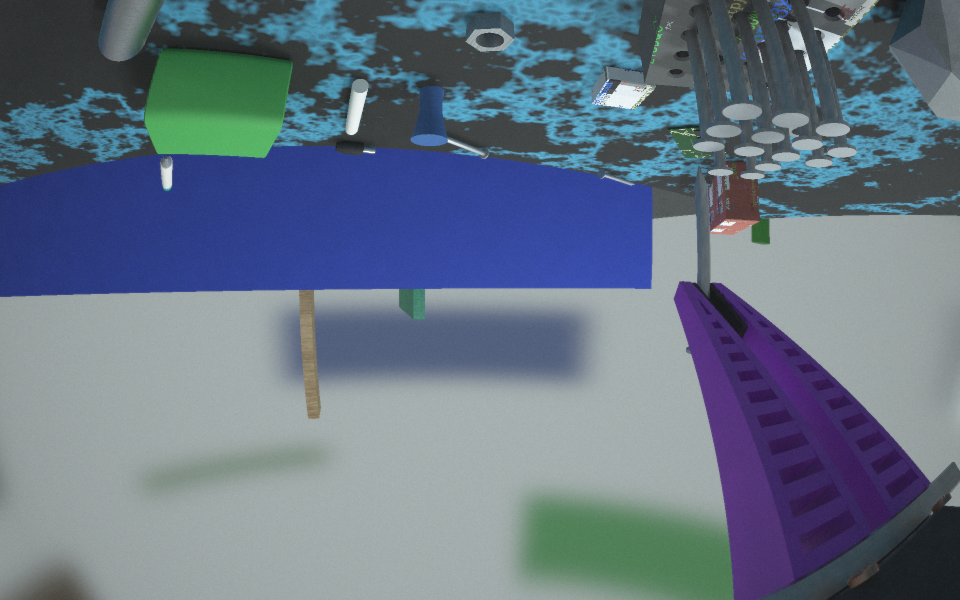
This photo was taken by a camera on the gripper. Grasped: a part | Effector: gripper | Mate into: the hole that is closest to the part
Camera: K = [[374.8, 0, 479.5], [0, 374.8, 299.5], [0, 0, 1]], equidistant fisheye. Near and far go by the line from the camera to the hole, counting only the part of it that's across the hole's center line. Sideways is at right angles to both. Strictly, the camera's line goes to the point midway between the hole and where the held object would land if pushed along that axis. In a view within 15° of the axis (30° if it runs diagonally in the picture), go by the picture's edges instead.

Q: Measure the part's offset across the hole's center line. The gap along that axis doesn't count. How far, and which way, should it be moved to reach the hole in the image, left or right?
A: 1 mm left
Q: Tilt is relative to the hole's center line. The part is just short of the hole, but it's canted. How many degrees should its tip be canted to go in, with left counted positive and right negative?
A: -2°
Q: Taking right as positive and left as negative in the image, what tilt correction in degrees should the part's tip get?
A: 2°
